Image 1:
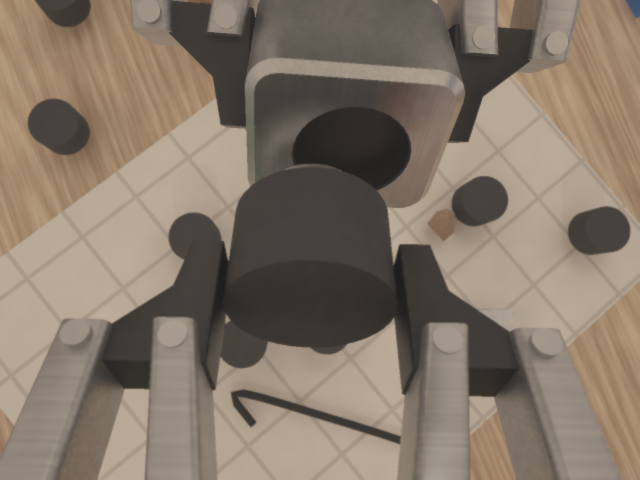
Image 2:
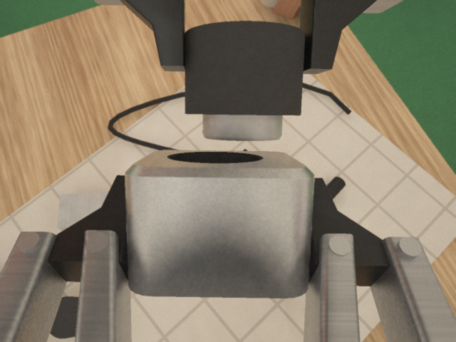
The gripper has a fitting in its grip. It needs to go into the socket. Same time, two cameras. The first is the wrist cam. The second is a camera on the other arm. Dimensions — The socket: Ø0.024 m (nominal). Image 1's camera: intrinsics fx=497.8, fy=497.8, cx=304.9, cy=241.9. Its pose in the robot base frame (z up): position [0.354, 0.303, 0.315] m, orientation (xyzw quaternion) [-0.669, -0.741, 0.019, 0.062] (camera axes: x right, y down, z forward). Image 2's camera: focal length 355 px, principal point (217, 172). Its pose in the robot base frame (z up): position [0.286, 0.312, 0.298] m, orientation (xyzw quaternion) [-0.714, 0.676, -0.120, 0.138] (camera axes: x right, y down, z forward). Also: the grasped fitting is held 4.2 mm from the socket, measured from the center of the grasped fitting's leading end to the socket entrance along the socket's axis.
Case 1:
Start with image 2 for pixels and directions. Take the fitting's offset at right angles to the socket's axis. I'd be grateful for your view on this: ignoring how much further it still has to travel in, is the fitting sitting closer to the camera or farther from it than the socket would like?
farther

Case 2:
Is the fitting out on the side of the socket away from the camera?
Yes

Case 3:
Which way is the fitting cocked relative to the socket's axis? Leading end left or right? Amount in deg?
0°

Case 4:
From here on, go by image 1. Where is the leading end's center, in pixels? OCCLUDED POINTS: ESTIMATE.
(312, 199)

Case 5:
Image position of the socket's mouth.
(351, 155)

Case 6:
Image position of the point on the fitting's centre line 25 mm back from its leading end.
(310, 297)

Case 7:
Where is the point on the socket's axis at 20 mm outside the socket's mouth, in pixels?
(354, 230)

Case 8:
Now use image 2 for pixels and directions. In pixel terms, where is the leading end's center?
(241, 138)

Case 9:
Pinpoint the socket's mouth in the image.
(215, 156)

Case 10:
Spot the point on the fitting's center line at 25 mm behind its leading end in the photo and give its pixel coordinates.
(244, 46)

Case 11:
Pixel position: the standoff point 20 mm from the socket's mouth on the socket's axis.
(216, 77)

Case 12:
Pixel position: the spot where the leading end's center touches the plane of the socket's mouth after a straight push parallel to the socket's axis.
(241, 153)

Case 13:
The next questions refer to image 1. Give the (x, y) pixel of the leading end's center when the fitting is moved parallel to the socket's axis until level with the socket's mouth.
(312, 185)

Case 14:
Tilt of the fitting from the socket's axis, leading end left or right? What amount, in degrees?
0°

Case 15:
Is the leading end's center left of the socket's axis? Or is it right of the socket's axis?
Left

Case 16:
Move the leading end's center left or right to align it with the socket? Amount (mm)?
Right, 8.5 mm
